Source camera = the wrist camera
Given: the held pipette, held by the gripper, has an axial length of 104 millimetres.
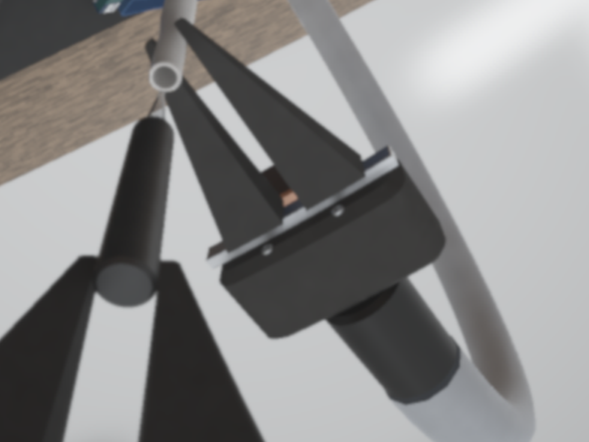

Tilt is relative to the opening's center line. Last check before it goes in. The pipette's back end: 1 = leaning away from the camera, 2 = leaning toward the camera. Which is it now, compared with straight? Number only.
2
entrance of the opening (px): [164, 77]
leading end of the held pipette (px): [161, 92]
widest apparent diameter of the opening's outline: 25 px
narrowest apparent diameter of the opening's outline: 23 px
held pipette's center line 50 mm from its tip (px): [148, 159]
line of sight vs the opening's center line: 25.9°
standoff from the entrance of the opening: 12.3 mm
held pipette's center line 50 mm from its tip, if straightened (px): [143, 178]
